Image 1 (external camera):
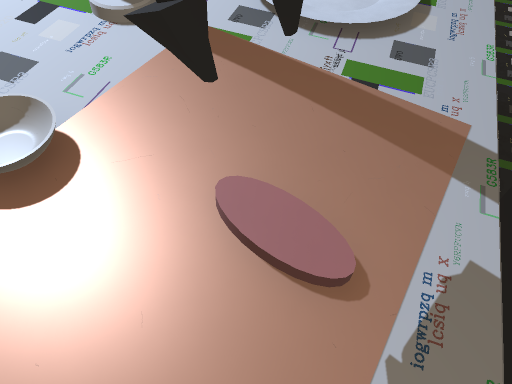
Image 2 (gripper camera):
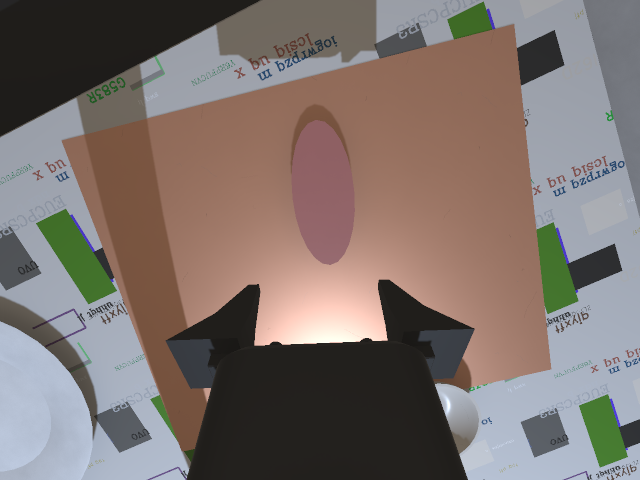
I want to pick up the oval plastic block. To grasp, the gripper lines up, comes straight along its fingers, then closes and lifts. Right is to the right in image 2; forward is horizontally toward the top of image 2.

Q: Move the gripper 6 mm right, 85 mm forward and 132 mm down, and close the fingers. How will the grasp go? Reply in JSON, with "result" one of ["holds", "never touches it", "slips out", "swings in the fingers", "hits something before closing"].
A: {"result": "holds"}
